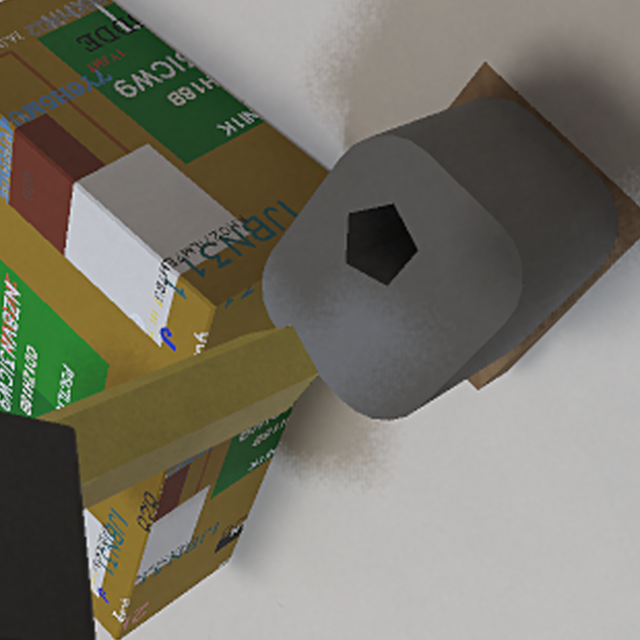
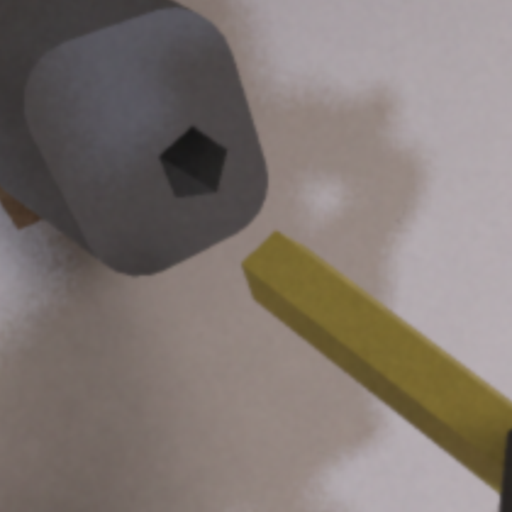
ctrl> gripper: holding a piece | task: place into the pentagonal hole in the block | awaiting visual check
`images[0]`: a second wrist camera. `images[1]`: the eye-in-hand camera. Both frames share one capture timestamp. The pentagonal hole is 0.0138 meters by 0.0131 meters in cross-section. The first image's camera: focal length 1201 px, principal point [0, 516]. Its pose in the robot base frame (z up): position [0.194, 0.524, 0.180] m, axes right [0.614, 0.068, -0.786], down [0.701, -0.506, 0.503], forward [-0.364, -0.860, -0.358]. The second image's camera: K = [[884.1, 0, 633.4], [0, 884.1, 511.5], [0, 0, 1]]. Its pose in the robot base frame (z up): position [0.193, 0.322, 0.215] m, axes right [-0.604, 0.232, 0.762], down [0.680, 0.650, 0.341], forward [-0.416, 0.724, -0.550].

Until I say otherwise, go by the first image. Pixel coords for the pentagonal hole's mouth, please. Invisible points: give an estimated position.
[378, 243]
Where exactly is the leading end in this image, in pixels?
[277, 365]
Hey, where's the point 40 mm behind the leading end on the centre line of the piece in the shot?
[106, 441]
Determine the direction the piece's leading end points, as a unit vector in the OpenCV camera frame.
[0.68, -0.32, 0.66]
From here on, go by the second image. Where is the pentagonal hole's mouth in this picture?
[194, 164]
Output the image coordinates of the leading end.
[274, 265]
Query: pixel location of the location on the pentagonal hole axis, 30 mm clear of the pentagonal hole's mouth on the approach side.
[296, 228]
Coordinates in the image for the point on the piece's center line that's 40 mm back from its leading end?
[445, 397]
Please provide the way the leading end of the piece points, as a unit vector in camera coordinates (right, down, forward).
[-0.77, -0.58, 0.27]
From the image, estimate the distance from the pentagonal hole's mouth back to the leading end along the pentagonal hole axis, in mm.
38.0 mm
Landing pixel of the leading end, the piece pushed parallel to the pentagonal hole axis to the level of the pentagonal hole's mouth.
[142, 178]
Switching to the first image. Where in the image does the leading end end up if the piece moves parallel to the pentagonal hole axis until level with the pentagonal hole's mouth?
[414, 294]
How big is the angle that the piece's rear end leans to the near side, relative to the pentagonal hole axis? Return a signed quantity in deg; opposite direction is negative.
+6
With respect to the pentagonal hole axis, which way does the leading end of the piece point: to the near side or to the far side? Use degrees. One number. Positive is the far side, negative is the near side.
+6
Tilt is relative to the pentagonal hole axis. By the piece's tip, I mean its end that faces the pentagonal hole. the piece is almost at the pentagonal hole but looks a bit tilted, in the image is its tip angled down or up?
its tip is angled down.
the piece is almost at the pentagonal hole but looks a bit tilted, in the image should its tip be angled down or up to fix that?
its tip should be angled up.
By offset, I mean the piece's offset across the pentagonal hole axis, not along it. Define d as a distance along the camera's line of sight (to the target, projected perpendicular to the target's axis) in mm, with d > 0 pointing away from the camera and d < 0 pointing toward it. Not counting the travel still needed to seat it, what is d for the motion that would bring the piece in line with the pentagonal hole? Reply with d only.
2.1
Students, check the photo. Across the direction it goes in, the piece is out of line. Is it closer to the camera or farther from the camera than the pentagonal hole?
Closer
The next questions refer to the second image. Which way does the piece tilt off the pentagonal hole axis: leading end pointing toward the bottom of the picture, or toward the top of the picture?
up
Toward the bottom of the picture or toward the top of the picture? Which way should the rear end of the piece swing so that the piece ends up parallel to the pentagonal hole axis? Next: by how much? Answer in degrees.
up, 4 deg
